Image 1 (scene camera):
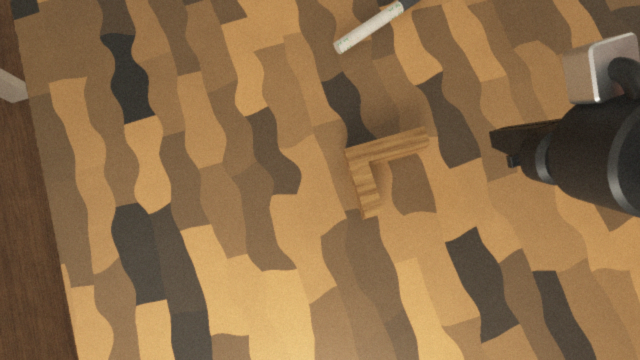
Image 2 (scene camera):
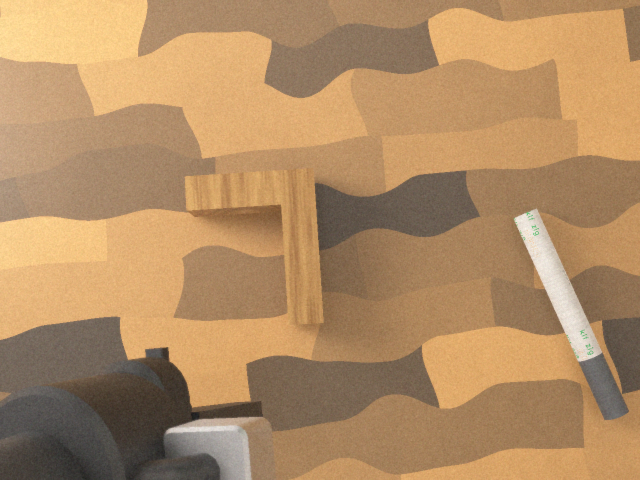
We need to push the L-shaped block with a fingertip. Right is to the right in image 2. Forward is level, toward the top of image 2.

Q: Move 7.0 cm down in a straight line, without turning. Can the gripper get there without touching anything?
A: Yes.
